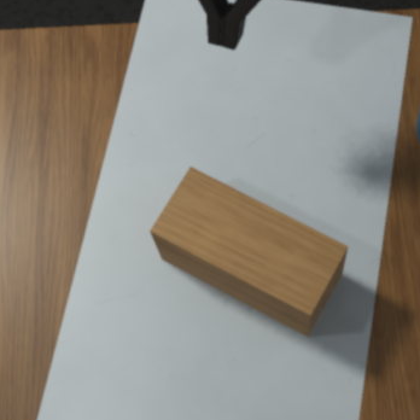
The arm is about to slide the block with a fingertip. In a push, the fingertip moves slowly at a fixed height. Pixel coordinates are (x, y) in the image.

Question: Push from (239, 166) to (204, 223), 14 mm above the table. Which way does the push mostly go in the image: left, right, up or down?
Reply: down

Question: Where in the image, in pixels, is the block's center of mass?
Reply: (250, 253)

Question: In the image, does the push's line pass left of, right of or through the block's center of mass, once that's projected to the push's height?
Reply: Left of it

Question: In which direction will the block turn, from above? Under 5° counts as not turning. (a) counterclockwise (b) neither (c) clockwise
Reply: a
